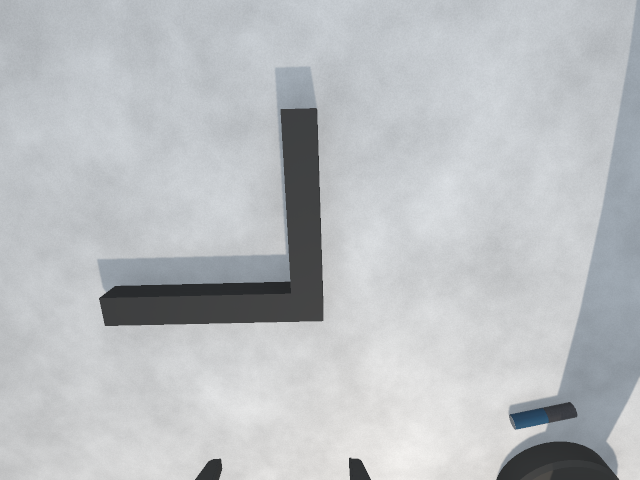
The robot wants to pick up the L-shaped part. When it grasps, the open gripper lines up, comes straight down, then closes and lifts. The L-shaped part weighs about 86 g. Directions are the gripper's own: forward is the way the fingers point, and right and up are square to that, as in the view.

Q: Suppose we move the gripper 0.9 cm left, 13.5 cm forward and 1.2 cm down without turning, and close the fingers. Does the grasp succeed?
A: No

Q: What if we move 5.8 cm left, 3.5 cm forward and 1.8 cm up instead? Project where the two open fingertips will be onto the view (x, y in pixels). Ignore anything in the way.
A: (93, 351) and (195, 350)

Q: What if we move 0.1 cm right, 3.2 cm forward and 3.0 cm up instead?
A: (240, 325) and (347, 324)

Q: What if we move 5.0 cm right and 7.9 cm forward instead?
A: (360, 332) and (439, 331)

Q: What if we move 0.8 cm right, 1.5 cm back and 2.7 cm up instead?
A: (229, 428) and (384, 427)

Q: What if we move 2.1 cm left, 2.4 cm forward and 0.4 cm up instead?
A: (179, 401) and (287, 400)

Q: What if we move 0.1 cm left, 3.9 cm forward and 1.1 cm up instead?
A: (241, 360) and (340, 359)
